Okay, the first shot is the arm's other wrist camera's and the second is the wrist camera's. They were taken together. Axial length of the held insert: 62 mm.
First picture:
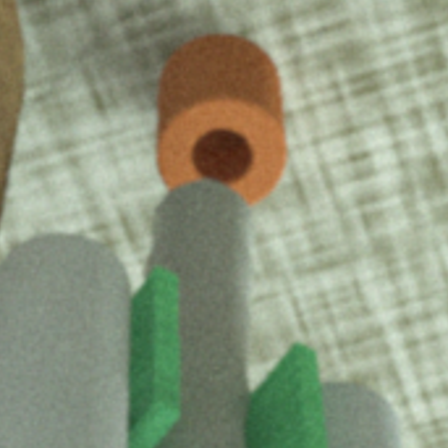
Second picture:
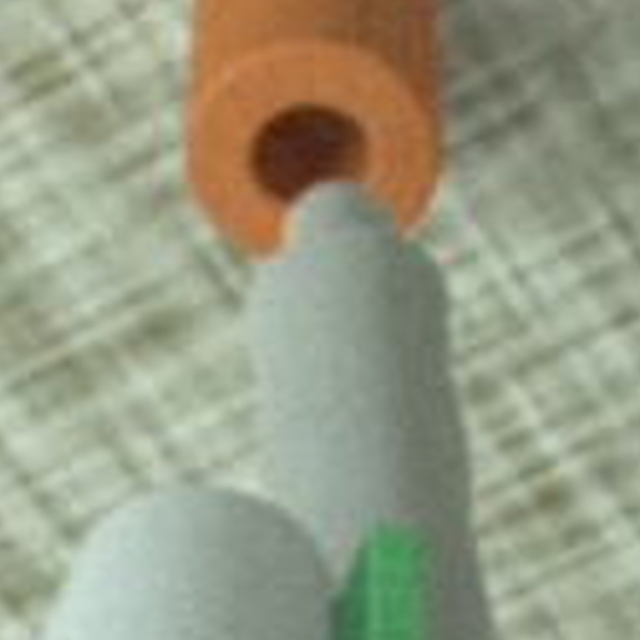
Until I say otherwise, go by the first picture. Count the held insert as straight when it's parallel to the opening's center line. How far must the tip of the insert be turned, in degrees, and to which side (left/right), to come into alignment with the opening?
2 degrees, left

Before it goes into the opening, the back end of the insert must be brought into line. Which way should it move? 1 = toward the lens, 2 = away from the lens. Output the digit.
2

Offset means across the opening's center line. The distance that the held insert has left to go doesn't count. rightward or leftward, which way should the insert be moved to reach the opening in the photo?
rightward

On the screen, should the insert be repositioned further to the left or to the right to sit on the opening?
It should be repositioned further to the right.
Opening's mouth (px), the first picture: (221, 156)
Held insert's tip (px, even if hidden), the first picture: (206, 200)
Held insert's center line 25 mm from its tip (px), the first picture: (196, 299)
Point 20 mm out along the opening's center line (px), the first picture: (222, 249)
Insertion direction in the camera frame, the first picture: [0.05, -0.52, 0.85]
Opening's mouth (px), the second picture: (312, 160)
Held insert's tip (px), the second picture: (338, 215)
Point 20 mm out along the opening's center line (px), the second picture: (310, 361)
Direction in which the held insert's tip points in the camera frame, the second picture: [-0.06, -0.68, 0.73]
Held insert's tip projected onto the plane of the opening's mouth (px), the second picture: (338, 139)
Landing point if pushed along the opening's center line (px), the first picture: (205, 164)

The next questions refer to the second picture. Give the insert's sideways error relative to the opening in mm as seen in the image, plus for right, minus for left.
+1 mm

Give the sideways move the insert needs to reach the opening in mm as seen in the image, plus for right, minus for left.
-1 mm

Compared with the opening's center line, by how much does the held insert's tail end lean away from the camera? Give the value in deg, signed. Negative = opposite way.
6

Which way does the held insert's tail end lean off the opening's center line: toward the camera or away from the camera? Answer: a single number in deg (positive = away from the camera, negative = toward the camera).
6
